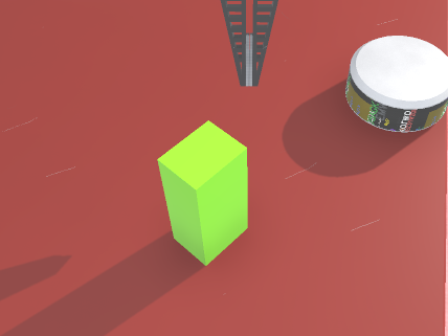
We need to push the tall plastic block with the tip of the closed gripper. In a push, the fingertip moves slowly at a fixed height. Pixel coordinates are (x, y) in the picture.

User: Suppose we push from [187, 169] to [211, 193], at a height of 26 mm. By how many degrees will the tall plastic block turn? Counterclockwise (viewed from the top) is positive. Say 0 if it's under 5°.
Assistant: -19
